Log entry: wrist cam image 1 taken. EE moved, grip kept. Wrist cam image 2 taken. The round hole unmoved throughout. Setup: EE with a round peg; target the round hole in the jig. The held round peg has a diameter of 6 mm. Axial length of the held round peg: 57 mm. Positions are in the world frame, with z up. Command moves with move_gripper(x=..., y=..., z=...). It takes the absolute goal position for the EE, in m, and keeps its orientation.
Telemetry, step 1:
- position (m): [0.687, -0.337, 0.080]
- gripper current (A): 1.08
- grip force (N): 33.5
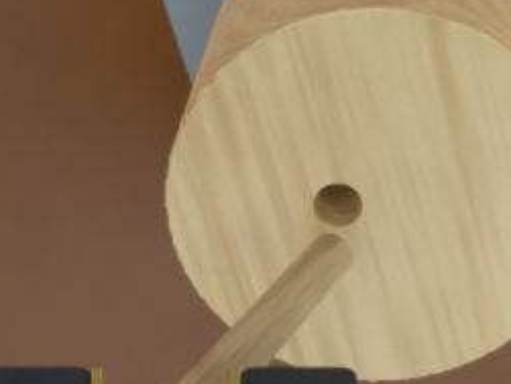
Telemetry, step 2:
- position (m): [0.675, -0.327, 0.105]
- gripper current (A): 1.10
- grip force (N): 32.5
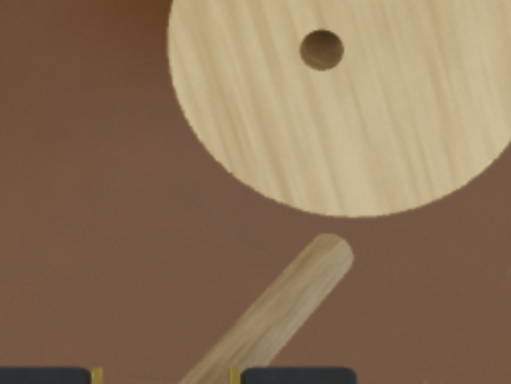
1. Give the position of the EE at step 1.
[0.687, -0.337, 0.080]
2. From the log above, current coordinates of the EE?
[0.675, -0.327, 0.105]
